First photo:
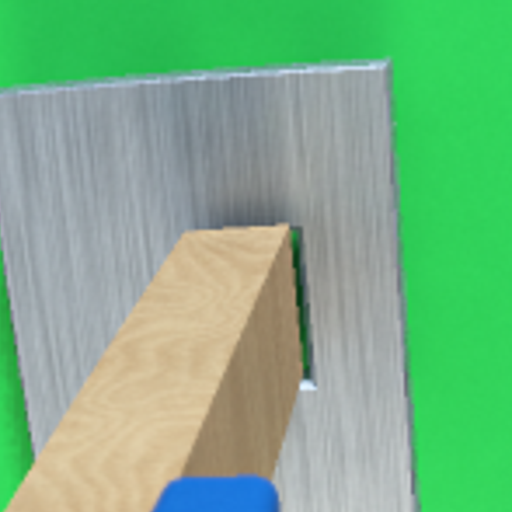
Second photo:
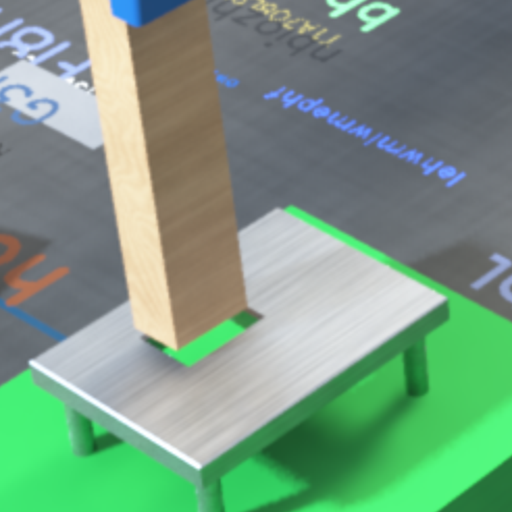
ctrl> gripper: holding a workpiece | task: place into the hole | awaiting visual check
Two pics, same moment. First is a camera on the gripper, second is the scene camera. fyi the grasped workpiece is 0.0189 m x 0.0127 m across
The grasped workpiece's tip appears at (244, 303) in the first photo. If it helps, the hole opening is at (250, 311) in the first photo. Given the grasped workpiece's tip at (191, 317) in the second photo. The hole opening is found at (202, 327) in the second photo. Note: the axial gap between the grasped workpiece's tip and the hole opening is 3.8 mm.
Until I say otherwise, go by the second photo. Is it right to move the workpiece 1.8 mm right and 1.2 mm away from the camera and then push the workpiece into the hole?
No. Tilt the workpiece's tail end 3° towards the camera, pivoting on its leading end. Then make that move, and guide it straight in.
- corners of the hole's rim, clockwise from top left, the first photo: (190, 238), (296, 232), (309, 383), (207, 387)
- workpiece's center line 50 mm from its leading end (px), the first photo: (165, 480)
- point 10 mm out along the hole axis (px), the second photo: (196, 288)
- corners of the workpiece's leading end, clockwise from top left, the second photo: (135, 327), (205, 285), (247, 307), (177, 350)
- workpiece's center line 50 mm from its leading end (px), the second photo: (159, 104)
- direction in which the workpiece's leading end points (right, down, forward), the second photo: [0.03, 0.82, 0.57]
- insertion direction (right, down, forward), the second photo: [0.02, 0.80, 0.60]
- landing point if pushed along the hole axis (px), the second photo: (193, 332)
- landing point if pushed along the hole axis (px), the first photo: (250, 294)
